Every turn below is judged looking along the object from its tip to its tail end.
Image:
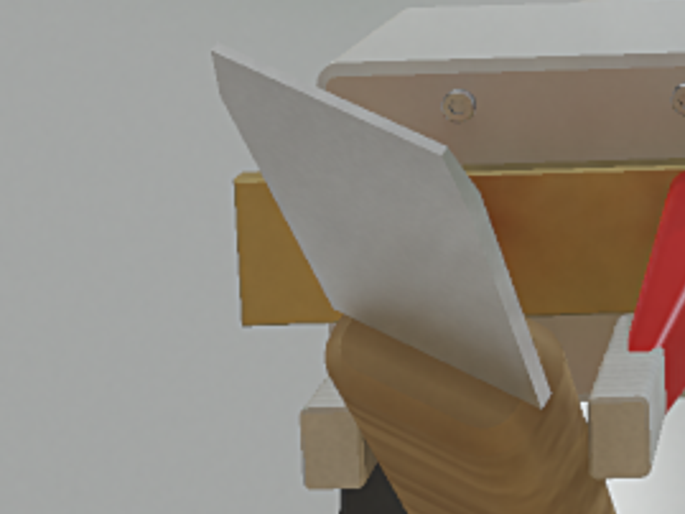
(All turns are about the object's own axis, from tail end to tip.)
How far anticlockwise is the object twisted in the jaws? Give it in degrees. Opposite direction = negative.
-28
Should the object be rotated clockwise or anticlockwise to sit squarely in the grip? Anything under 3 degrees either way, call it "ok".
anticlockwise
